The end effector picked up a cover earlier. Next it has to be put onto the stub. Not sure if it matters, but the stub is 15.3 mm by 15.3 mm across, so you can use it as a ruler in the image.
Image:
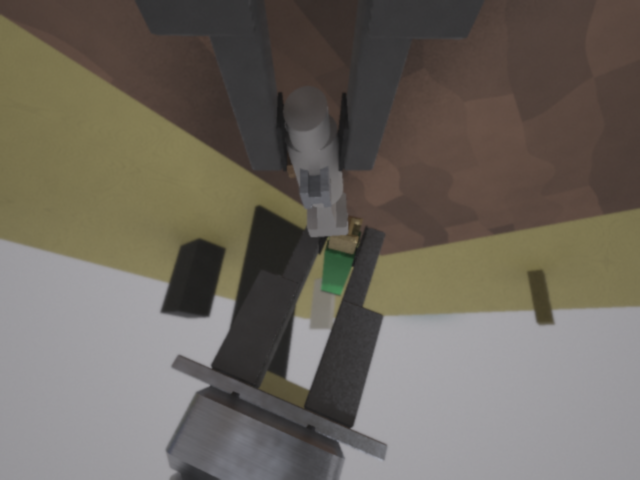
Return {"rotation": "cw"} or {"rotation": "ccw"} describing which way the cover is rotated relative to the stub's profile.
{"rotation": "ccw"}
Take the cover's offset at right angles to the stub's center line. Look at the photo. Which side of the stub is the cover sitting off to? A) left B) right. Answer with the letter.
A
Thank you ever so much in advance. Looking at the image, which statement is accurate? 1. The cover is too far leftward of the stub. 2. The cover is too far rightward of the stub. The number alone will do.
1
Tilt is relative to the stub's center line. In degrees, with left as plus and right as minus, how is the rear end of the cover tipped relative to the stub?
+9°
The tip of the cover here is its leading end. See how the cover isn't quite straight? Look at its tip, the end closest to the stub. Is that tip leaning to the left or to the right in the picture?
Right
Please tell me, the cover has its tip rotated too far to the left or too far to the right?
Too far to the right.
